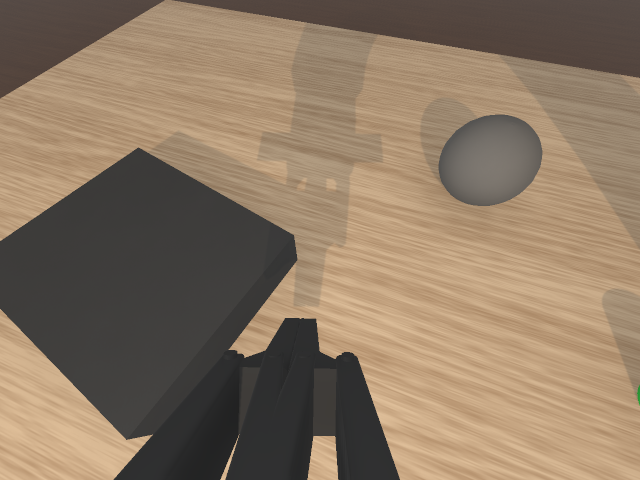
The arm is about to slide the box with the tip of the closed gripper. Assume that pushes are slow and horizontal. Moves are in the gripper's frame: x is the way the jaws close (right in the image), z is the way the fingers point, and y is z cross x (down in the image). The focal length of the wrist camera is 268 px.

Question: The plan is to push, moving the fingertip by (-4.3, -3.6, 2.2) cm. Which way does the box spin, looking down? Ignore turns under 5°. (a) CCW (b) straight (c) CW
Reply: a

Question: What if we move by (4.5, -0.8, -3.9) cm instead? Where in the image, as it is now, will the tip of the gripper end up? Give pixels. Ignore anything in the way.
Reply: (407, 357)

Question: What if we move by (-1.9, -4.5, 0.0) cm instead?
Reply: (266, 255)

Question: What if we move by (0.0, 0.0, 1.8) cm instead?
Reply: (302, 328)

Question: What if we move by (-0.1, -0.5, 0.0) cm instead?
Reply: (297, 329)

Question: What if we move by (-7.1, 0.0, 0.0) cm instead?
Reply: (169, 336)

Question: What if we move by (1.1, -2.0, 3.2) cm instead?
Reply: (320, 290)
